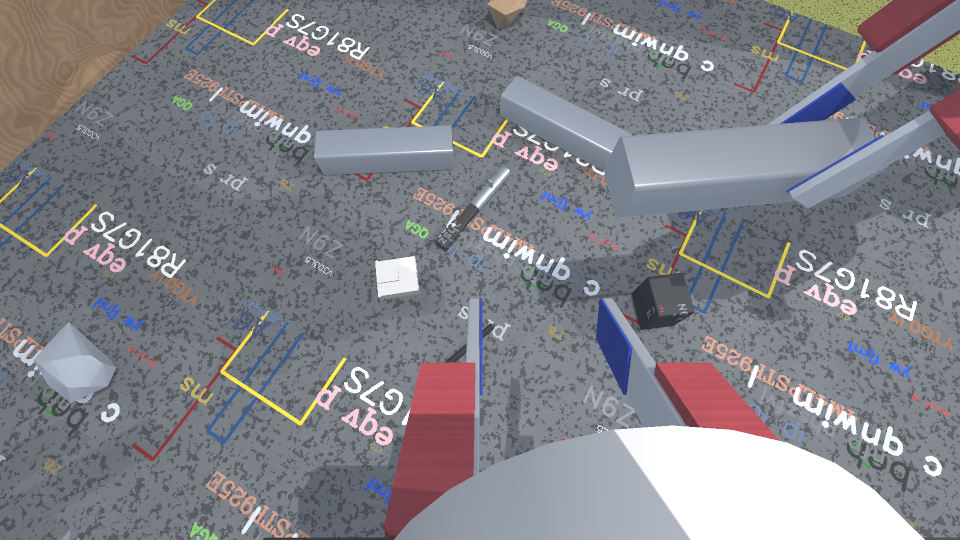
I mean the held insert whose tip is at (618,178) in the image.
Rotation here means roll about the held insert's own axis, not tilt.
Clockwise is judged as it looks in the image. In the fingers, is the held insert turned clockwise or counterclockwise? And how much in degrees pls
clockwise, 10°
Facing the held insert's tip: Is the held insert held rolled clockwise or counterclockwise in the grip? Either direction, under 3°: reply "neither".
clockwise
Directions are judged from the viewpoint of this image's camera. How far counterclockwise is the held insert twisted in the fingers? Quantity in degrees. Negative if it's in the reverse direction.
-10
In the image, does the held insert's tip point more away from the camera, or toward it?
toward
